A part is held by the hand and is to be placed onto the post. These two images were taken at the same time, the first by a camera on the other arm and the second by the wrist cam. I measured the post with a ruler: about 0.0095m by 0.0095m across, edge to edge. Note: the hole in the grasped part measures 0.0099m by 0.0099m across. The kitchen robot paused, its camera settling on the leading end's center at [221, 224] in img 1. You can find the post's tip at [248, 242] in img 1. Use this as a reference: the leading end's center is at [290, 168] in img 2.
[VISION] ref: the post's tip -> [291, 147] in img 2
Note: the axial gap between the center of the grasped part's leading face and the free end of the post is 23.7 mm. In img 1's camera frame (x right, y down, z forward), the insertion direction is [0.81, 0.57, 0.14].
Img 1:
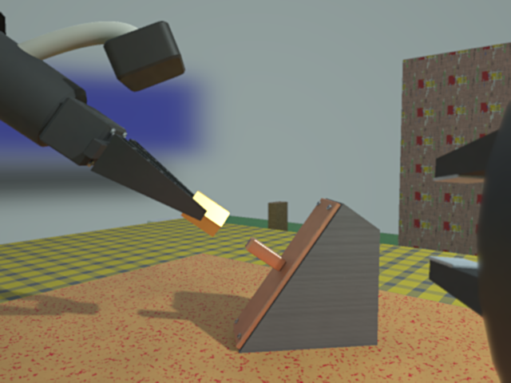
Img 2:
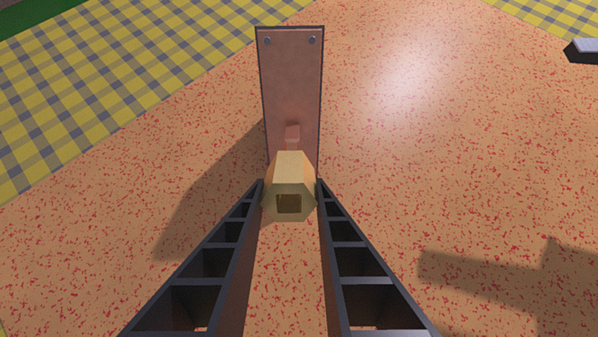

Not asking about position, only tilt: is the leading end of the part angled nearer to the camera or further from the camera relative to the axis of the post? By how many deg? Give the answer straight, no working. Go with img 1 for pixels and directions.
0°
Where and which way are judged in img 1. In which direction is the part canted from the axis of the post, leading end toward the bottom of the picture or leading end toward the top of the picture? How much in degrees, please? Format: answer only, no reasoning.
0°
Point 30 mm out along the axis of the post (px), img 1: [213, 218]
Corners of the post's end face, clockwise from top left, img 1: [250, 236], [252, 239], [245, 248], [244, 245]
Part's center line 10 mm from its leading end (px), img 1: [209, 216]
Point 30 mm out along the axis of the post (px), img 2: [290, 175]
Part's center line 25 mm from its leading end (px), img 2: [289, 201]
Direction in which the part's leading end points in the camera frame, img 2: [0.00, -0.54, 0.84]
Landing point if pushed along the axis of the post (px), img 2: [291, 147]
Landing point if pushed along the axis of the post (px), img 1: [248, 242]
